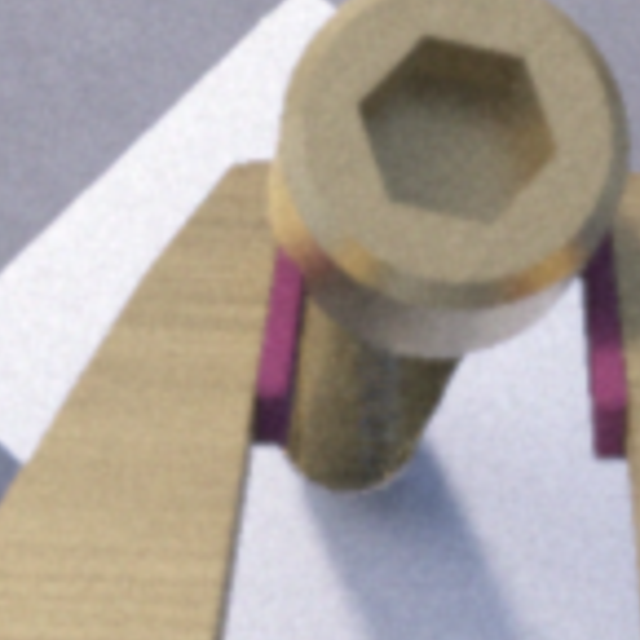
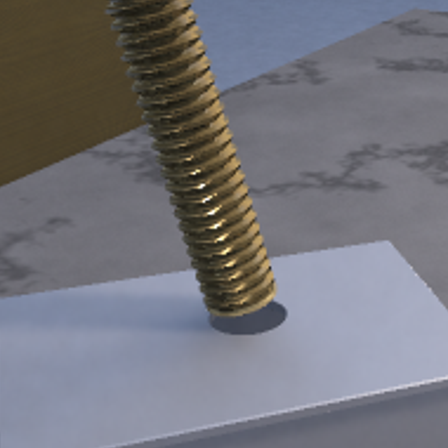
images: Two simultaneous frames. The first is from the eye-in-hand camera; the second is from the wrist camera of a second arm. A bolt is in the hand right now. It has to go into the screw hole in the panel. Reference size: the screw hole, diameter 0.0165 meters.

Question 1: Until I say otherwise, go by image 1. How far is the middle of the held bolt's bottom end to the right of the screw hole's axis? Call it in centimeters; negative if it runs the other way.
-0.01
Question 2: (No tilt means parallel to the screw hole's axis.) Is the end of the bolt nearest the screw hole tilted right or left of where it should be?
left
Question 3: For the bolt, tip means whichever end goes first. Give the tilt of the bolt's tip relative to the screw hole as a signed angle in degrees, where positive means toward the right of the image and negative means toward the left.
-4.9°
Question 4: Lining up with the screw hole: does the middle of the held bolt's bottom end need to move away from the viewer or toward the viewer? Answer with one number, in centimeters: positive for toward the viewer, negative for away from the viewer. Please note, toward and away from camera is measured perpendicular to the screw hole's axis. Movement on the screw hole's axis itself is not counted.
-0.11
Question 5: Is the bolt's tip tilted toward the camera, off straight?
No.
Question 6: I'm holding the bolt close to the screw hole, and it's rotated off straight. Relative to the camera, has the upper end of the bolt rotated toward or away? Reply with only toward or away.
toward
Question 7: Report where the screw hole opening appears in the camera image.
[349, 421]
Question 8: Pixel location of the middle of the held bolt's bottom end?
[347, 419]
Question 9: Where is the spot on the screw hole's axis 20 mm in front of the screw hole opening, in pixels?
[344, 350]
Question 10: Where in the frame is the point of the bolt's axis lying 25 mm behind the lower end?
[366, 369]
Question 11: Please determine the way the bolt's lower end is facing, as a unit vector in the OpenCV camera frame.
[-0.08, 0.42, 0.90]
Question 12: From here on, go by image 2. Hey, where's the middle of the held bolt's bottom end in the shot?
[242, 299]
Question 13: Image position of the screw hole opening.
[248, 315]
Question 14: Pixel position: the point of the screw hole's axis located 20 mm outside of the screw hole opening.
[240, 230]
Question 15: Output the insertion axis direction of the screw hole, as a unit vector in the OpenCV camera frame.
[-0.02, 0.88, 0.47]
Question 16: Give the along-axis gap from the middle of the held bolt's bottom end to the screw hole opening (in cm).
0.36
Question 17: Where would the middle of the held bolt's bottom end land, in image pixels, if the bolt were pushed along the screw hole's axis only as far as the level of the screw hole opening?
[244, 314]
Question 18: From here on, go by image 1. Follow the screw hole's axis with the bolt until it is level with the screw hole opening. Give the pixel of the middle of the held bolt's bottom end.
[348, 431]
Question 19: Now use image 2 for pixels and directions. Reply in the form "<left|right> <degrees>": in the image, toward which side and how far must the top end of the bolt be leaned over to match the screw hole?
right 10.9
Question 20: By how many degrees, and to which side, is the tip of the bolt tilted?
10.9° to the right
